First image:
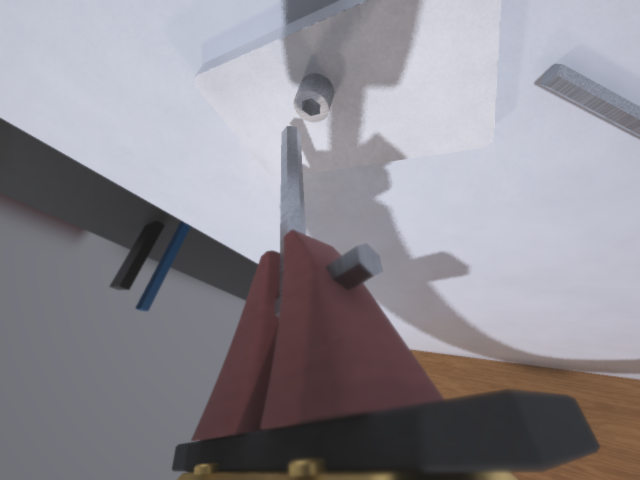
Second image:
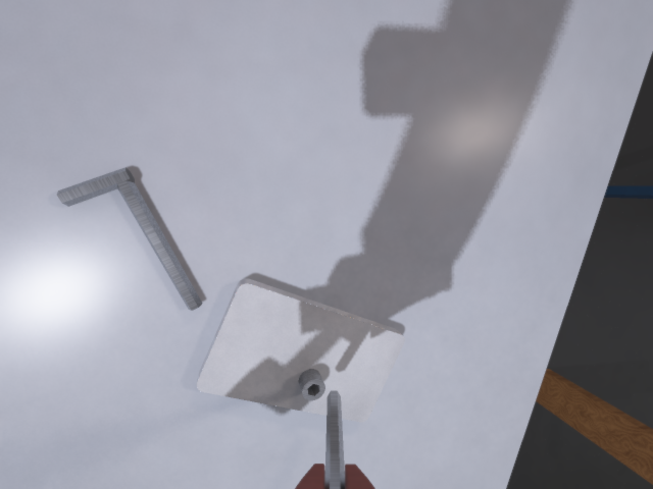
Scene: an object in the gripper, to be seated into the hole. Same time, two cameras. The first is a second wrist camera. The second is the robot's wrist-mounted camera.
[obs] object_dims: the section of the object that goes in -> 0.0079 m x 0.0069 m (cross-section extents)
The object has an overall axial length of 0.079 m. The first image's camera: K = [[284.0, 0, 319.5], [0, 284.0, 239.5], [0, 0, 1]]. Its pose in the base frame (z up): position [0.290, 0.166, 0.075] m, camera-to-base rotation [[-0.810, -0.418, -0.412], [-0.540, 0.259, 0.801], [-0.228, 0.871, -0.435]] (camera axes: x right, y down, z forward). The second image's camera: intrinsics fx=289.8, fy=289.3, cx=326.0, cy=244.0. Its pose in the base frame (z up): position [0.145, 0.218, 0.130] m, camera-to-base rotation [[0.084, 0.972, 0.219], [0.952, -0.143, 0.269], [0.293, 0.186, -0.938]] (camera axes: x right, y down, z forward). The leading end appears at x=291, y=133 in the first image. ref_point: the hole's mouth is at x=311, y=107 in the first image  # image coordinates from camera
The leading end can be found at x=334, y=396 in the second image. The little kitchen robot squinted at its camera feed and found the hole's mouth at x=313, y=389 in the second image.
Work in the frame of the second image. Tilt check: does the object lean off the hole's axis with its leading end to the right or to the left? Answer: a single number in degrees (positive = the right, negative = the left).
14
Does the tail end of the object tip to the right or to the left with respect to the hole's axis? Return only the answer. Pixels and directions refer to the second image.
left
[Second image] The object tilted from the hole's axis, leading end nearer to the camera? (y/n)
no
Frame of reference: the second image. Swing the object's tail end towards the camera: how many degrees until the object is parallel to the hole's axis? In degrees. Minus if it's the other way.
-13
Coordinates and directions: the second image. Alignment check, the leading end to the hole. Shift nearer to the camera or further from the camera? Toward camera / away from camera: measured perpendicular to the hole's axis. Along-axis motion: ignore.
nearer
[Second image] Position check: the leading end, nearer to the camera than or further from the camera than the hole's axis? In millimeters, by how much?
further, 4 mm
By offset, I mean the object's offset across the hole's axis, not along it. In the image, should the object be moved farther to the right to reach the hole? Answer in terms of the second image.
No
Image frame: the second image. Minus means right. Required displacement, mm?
9 mm
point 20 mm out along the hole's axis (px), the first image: x=298, y=143
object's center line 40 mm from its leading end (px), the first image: x=292, y=204
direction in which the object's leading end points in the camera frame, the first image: [-0.07, -0.81, 0.58]
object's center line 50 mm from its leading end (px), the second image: x=334, y=466
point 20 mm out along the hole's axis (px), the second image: x=323, y=414
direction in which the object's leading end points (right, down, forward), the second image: [0.02, -0.07, 1.00]
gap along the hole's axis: 8 mm
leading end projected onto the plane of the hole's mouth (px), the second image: x=330, y=387
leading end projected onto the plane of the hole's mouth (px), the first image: x=296, y=120
